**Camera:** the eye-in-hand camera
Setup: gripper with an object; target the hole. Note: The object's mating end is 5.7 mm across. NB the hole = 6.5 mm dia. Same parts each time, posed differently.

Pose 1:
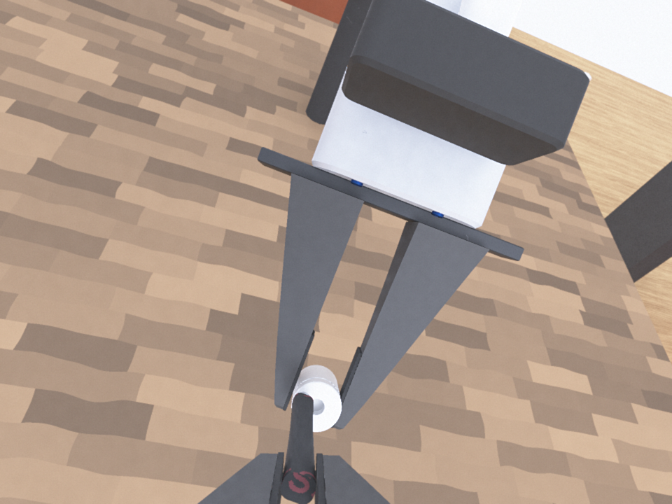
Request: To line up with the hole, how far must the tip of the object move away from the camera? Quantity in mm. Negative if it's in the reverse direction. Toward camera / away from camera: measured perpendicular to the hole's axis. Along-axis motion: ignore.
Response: 4.2

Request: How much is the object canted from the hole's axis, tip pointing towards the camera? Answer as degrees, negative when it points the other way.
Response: -2

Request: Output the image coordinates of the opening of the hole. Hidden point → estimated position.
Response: (316, 407)

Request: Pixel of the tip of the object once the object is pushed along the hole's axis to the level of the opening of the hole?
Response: (303, 396)

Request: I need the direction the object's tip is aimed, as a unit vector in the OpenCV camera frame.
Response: [-0.05, 0.04, 1.00]

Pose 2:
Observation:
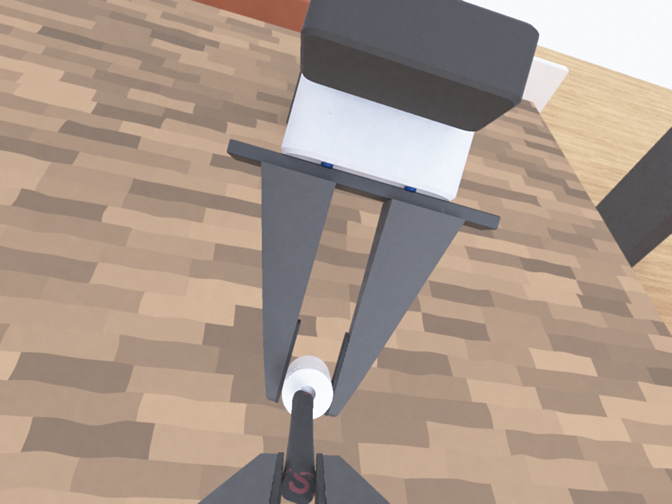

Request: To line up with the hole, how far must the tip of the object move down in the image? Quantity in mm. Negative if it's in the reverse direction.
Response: -0.5

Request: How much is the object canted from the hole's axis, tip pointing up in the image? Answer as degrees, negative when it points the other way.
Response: 1

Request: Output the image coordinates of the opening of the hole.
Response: (307, 394)

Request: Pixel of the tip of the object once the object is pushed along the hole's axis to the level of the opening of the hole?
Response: (303, 395)

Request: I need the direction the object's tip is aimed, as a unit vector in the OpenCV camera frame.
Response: [-0.05, 0.03, 1.00]

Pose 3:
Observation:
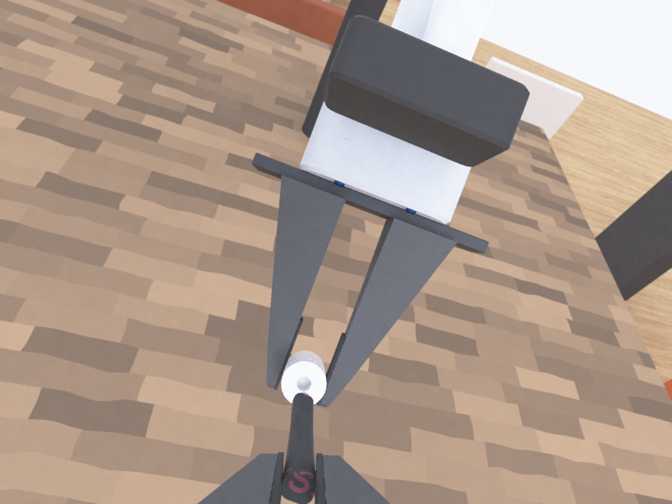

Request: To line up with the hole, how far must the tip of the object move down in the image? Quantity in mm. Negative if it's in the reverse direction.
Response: 0.0

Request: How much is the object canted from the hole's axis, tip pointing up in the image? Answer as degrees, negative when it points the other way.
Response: 0

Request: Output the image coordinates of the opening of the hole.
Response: (303, 384)

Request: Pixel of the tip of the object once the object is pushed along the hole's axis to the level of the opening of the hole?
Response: (303, 384)

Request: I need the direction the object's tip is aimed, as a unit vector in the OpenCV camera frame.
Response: [-0.05, 0.04, 1.00]

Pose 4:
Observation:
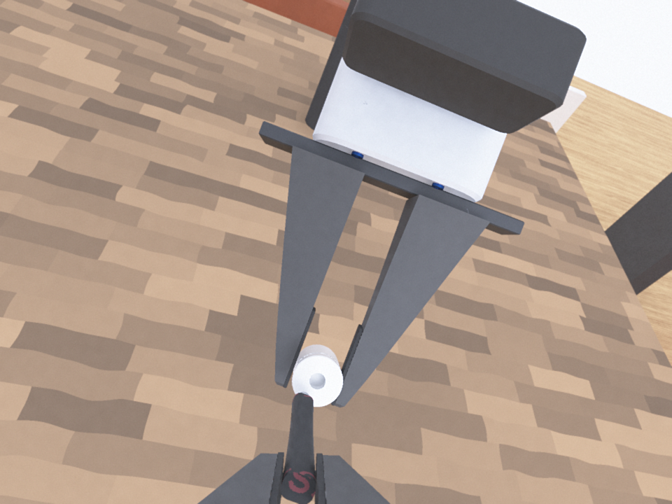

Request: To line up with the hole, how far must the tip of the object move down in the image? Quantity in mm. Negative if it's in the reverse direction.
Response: -6.7

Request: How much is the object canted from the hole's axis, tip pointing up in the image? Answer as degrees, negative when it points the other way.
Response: 0

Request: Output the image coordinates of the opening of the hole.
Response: (317, 381)

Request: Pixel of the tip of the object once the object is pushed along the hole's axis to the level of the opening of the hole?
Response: (303, 398)

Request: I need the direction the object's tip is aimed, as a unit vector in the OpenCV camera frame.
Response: [-0.05, 0.04, 1.00]

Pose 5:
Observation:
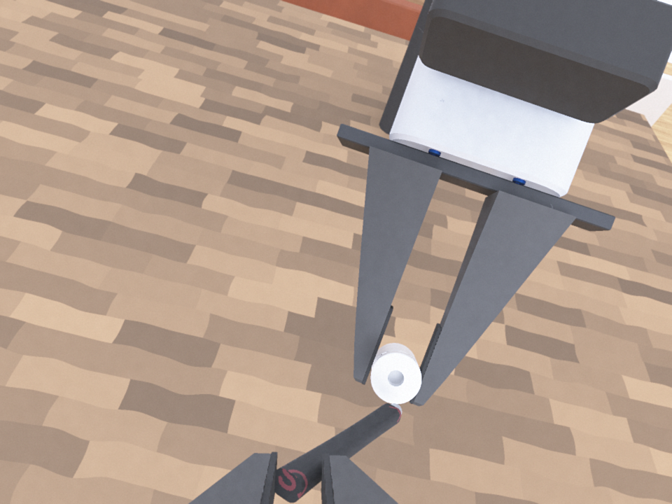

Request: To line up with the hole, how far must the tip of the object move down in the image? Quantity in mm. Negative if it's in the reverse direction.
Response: -10.4

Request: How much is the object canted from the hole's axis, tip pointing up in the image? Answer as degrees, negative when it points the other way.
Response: -2

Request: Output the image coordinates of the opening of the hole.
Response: (395, 378)

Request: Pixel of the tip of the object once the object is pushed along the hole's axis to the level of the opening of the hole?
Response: (394, 404)

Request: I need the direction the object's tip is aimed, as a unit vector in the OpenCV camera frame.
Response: [0.43, 0.08, 0.90]

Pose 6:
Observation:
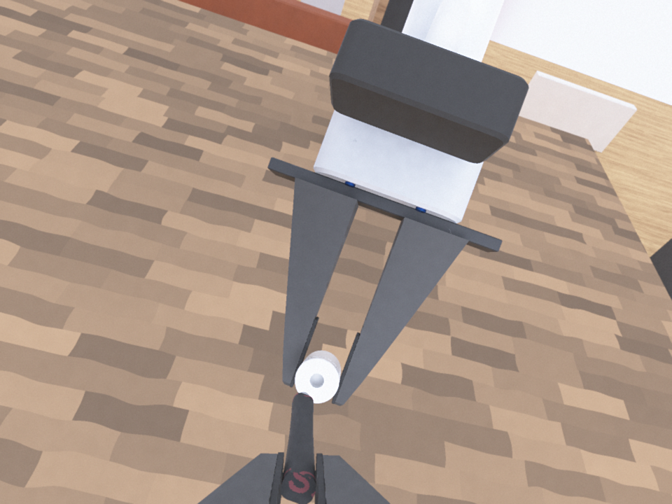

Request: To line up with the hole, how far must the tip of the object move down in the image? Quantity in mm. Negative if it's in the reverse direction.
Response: -1.8

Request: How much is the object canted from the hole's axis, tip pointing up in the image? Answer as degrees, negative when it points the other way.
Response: 2

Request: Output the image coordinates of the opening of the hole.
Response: (316, 380)

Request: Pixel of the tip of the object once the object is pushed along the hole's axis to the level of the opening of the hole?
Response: (310, 384)

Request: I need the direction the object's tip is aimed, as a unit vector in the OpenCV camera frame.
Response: [-0.05, 0.04, 1.00]
